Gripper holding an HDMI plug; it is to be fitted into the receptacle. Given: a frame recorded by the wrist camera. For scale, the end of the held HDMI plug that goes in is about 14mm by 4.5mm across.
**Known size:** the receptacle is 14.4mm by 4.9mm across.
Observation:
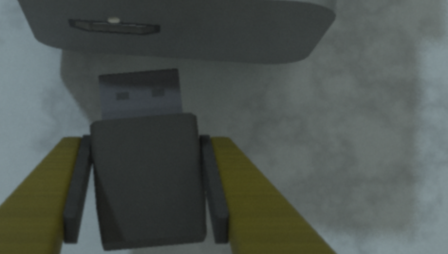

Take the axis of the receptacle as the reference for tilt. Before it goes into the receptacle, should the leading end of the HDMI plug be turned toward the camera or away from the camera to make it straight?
toward
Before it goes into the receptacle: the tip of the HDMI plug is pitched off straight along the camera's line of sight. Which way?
Away from the lens
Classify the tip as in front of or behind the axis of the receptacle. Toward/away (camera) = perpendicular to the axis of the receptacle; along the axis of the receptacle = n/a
in front
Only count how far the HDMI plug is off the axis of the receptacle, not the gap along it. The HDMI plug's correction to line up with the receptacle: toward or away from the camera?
Away
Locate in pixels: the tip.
[138, 75]
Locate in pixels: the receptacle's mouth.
[114, 27]
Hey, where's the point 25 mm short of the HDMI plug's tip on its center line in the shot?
[151, 214]
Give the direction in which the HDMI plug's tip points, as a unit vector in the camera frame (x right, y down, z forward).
[-0.09, -0.97, 0.24]
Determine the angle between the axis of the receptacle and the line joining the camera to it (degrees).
74°
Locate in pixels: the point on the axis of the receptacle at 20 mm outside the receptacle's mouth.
[106, 135]
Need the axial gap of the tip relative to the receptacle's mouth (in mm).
9 mm
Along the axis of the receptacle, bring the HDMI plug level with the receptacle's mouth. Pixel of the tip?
[142, 23]
